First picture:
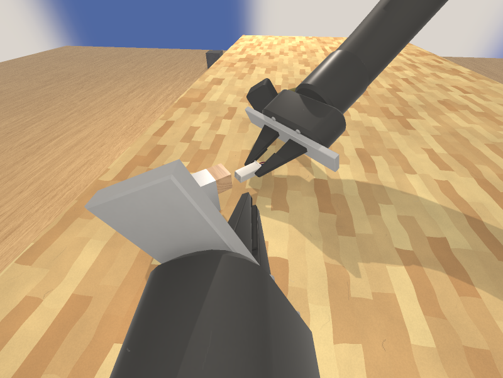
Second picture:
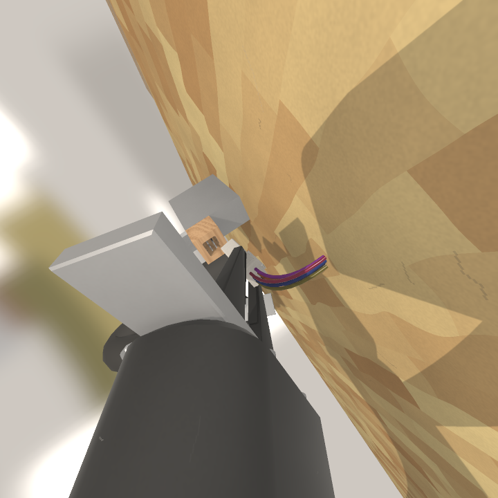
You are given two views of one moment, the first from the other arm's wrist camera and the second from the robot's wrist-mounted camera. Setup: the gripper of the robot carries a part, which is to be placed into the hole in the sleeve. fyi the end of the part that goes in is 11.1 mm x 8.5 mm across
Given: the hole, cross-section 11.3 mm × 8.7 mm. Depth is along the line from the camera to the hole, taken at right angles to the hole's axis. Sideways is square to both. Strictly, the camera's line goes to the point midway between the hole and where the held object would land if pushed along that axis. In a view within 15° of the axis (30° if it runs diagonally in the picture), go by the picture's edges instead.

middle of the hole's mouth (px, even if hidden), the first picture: (226, 175)
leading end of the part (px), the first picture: (237, 177)
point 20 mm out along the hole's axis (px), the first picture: (244, 168)
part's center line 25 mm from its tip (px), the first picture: (256, 167)
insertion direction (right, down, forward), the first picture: [-0.83, 0.39, -0.40]
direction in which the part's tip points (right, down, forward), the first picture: [-0.76, 0.42, -0.50]
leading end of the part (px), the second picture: (231, 249)
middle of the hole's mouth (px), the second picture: (212, 246)
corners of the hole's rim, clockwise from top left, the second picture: (201, 243), (215, 235), (223, 248), (210, 256)
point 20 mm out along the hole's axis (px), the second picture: (226, 265)
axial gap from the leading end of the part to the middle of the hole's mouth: 11.6 mm
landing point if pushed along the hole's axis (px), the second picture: (223, 239)
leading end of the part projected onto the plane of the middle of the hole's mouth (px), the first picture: (227, 181)

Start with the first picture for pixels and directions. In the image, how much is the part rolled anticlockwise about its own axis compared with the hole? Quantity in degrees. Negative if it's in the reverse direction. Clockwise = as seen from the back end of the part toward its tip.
7

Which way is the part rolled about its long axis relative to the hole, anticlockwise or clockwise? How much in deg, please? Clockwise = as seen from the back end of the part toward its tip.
anticlockwise, 7°

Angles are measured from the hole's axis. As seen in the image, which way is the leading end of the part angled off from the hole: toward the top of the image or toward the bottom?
bottom

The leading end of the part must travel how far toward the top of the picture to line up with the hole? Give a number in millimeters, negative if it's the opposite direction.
5.4

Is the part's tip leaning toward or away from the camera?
It's leaning toward the camera.

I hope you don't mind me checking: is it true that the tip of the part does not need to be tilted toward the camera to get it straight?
Yes

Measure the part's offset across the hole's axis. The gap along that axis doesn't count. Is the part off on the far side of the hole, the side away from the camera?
Yes
